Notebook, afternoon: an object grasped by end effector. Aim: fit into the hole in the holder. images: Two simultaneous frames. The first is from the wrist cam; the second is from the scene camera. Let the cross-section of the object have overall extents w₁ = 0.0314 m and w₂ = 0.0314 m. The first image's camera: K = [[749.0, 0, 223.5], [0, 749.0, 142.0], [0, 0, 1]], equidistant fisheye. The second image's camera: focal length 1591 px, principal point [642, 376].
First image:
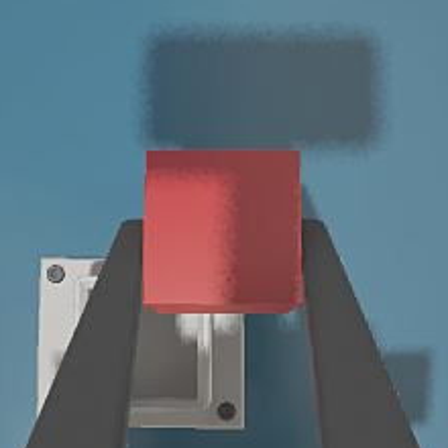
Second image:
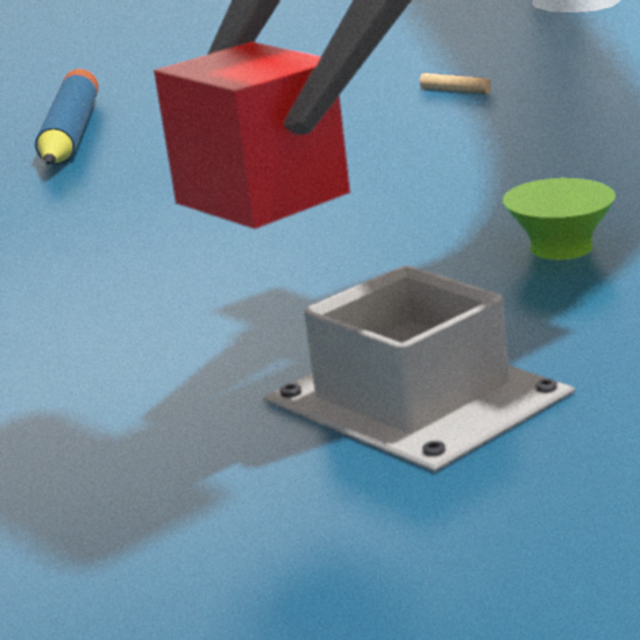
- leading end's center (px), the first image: [222, 249]
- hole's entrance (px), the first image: [140, 344]
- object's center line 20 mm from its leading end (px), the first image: [222, 237]
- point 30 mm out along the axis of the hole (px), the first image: [126, 343]
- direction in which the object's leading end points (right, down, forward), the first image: [0.00, 0.27, 0.96]
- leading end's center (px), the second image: [263, 198]
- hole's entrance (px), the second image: [403, 303]
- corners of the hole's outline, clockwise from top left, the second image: [318, 308], [405, 270], [488, 297], [402, 338]
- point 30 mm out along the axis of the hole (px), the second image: [393, 197]
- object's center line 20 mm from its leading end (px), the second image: [253, 123]
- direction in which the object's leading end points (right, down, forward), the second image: [0.02, 0.89, 0.45]
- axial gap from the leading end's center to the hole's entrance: 31.8 mm
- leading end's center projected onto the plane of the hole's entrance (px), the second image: [279, 311]
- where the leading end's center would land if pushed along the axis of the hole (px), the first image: [223, 264]
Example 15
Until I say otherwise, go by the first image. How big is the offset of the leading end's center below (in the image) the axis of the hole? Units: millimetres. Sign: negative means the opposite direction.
-23.2
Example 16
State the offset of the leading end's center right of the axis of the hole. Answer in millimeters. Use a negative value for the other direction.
23.4
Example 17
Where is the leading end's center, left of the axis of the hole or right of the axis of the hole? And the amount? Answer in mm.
23.4 mm right
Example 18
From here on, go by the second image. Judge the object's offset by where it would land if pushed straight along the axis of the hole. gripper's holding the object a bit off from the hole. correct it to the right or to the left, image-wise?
to the right
